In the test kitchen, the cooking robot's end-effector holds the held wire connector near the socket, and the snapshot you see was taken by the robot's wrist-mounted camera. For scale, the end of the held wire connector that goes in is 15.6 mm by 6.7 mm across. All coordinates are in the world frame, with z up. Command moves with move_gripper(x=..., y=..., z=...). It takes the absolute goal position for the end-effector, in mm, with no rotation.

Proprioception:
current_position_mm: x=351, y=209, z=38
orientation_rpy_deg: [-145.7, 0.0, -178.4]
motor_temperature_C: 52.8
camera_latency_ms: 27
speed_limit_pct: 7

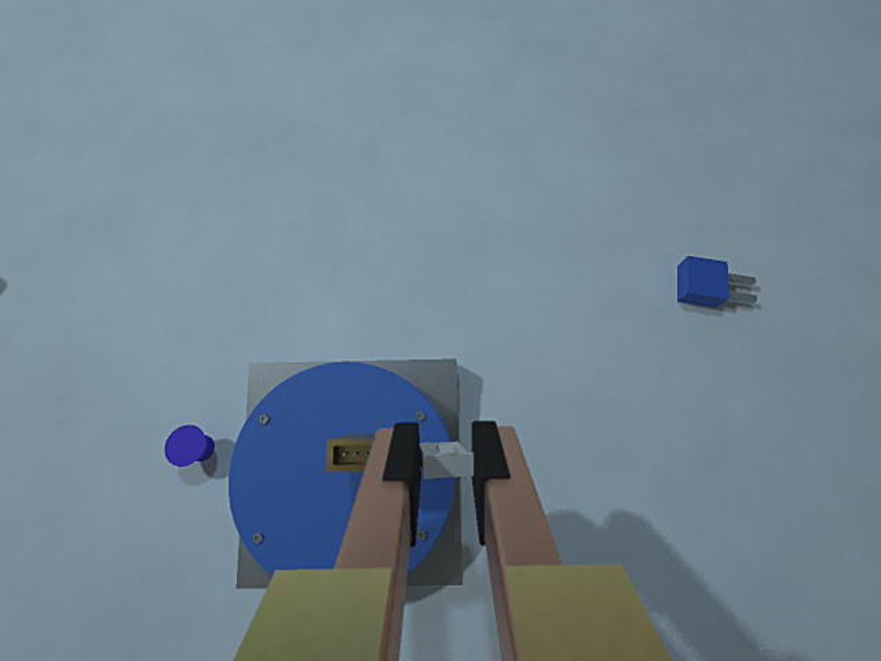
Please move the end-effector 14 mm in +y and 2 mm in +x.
move_gripper(x=353, y=223, z=38)
